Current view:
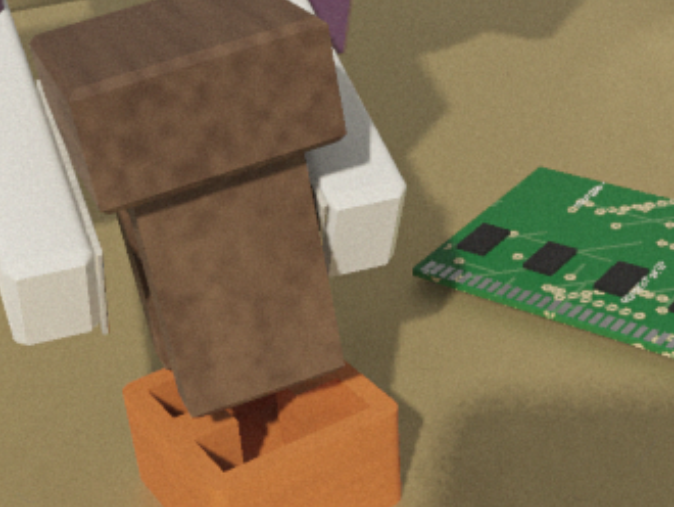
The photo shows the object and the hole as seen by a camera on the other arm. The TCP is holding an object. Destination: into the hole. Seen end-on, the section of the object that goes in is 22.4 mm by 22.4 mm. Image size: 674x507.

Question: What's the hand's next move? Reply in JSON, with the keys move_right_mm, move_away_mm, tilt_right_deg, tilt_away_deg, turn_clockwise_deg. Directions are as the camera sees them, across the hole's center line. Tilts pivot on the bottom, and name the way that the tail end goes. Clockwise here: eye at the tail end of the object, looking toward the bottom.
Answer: {"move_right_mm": 0.6, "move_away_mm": -1.1, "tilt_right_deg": 5, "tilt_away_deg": -6, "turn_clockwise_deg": -12}
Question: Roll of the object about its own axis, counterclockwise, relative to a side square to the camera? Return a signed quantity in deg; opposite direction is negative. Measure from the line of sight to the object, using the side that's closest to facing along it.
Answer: +10
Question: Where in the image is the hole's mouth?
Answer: (256, 398)
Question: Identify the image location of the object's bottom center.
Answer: (247, 364)
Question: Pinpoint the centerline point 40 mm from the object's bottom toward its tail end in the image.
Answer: (182, 94)
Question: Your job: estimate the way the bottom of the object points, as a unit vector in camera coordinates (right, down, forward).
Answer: [0.21, 0.81, 0.55]
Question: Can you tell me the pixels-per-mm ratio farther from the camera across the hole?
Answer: 4.1
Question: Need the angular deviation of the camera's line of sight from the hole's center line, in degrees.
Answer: 54°
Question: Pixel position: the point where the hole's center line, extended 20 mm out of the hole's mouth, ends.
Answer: (241, 280)
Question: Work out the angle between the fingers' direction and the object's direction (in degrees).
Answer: 64°
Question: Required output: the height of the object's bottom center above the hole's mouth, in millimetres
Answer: 5.4 mm
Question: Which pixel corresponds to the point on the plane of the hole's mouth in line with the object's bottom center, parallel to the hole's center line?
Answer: (251, 394)
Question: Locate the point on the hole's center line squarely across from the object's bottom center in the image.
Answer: (252, 368)
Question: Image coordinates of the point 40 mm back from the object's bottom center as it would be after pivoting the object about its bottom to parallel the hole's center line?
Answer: (212, 100)
